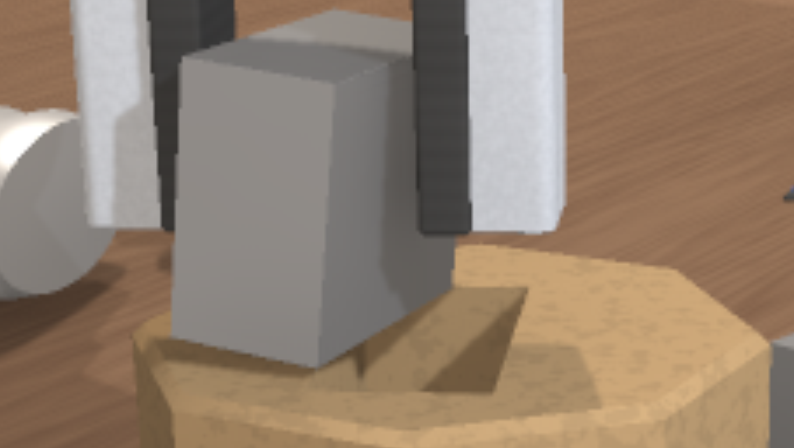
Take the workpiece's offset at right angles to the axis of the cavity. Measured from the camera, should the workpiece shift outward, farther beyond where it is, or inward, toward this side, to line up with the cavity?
Inward

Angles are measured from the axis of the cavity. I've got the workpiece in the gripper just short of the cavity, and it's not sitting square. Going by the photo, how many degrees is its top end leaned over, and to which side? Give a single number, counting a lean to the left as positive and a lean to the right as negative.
-6.0°

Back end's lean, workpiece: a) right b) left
a

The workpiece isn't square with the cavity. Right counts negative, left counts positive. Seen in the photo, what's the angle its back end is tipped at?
-6.0°

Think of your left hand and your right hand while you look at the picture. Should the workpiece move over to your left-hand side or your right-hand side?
It should move over to the right-hand side.

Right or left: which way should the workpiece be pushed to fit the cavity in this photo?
It should be pushed to the right.

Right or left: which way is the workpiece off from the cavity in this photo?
It's off to the left.
